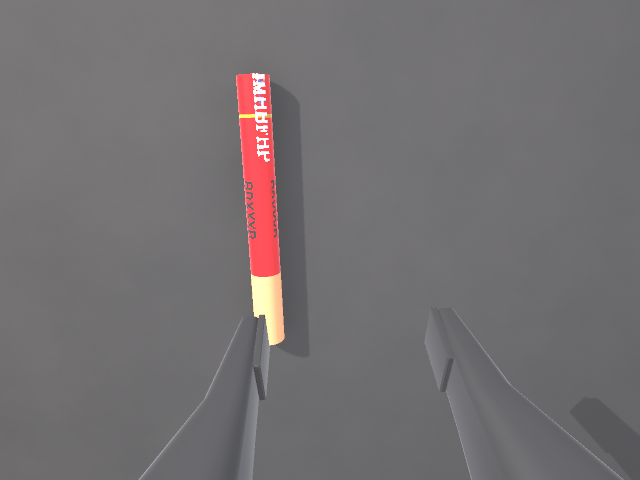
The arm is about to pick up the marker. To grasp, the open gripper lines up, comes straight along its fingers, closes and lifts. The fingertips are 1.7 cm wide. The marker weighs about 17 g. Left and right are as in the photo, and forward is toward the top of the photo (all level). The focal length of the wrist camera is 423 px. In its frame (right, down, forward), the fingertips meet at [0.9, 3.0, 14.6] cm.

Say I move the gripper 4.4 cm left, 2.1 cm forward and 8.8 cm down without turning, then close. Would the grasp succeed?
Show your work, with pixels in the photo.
Open fingertips: [198, 217] and [302, 213]
Their height above the table: 0.5 cm
Way in: clear.
The fingers overlap it by 1.5 cm from their tips.
Width at the pads: 1.5 cm
Once gripped, the pads press on it head-on.
Weight: about 17 g
Center of mass: [262, 218]
The pads can hold that.
Answer: Yes
